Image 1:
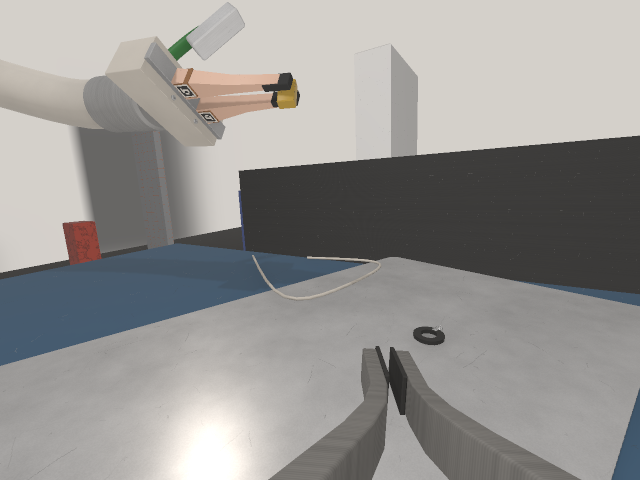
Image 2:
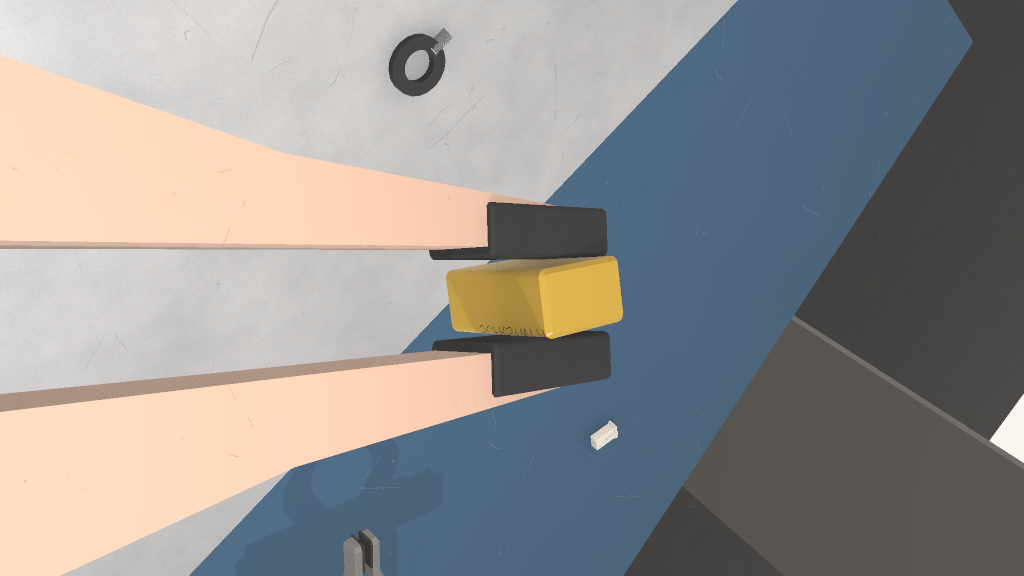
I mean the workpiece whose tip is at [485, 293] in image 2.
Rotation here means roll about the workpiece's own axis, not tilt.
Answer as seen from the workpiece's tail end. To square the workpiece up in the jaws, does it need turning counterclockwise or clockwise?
Clockwise
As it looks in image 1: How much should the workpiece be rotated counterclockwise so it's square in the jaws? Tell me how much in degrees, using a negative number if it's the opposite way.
7
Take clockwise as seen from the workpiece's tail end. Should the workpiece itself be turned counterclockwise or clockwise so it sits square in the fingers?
Clockwise
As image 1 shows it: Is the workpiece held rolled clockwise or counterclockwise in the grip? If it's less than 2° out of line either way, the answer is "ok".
Clockwise
